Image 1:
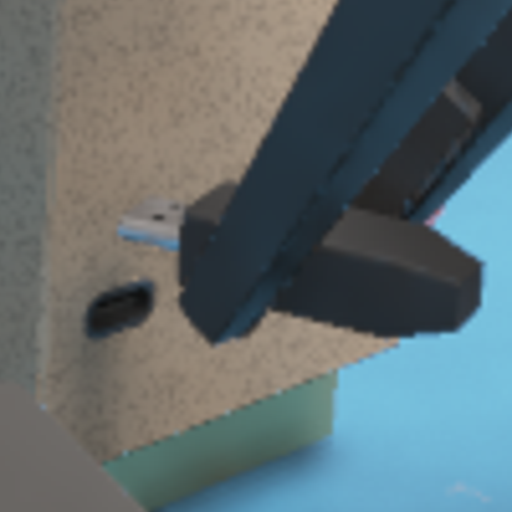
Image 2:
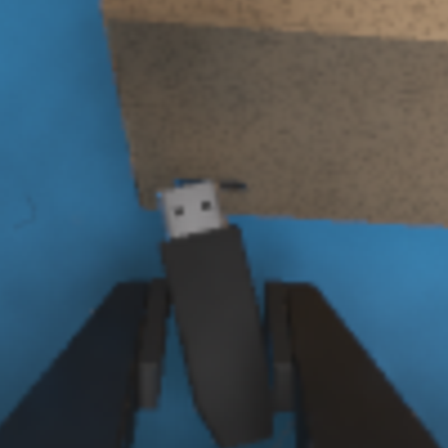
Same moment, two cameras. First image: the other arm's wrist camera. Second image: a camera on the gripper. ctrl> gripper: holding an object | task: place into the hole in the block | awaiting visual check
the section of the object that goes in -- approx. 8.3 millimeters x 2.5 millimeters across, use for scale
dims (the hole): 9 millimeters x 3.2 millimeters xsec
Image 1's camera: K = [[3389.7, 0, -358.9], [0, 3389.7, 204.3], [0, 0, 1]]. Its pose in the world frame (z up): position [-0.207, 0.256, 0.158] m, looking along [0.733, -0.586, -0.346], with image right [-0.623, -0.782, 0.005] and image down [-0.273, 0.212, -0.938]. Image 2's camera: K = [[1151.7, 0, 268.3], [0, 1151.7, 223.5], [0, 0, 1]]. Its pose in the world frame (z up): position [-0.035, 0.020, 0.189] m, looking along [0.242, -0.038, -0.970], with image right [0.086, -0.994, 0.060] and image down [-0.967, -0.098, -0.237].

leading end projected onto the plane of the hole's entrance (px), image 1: [105, 206]
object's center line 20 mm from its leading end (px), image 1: [326, 262]
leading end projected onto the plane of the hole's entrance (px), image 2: [189, 159]
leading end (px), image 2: [187, 186]
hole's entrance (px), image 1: [120, 309]
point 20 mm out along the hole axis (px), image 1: [277, 369]
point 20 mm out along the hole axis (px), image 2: [202, 324]
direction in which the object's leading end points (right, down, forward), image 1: [-0.84, -0.22, 0.50]
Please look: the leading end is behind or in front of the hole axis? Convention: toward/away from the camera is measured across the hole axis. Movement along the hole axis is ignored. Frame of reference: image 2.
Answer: in front
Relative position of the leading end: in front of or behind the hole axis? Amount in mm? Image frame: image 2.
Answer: 11.7 mm in front
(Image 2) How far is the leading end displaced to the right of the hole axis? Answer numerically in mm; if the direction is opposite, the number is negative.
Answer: -3.2
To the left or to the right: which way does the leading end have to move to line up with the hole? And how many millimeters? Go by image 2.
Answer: 3.2 mm right
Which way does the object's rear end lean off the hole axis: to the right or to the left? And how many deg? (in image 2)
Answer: 16.1° right
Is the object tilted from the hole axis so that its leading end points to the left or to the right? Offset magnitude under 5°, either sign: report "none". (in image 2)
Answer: left
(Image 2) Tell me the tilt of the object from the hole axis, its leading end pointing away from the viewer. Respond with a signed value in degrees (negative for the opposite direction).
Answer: -1.3
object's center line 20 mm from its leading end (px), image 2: [221, 335]
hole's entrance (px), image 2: [211, 184]
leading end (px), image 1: [134, 216]
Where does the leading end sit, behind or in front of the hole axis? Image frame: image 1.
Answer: in front
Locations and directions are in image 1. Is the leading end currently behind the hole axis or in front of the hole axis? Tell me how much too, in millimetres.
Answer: 8.0 mm in front
